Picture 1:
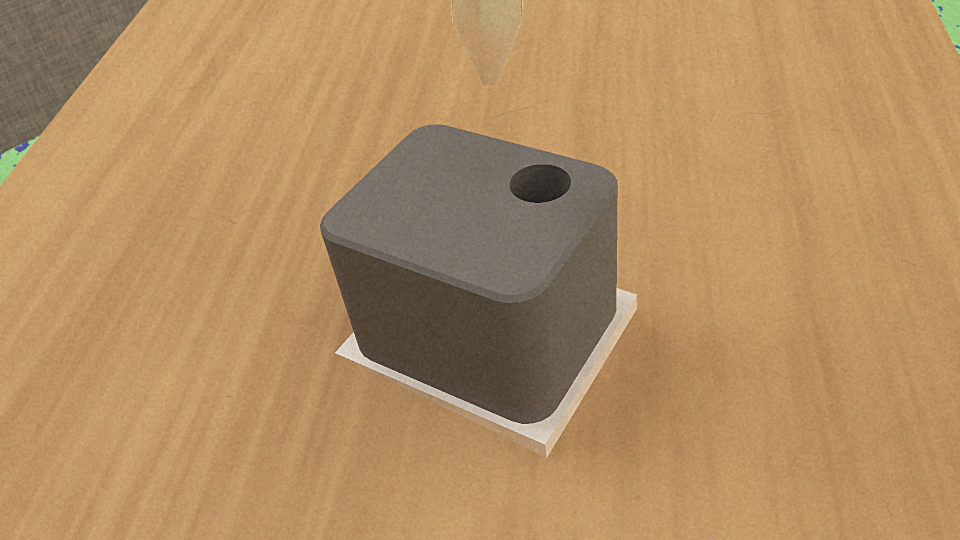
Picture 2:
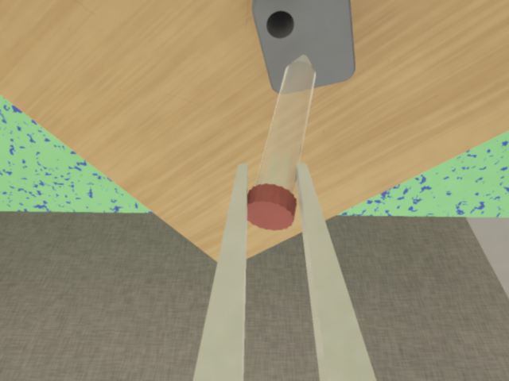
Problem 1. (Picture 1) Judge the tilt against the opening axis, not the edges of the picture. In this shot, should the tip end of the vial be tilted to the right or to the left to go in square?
It should be tilted to the right.
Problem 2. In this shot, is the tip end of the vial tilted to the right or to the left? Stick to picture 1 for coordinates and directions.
It's tilted to the left.
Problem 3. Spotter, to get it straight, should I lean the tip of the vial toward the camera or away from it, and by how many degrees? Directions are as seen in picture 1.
Away from the camera, 13°
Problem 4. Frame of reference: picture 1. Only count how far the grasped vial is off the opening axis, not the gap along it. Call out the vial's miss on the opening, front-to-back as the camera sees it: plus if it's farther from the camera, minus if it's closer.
-5.7 mm
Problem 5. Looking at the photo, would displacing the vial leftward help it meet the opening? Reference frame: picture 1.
No
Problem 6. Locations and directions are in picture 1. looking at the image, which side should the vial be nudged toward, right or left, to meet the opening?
right
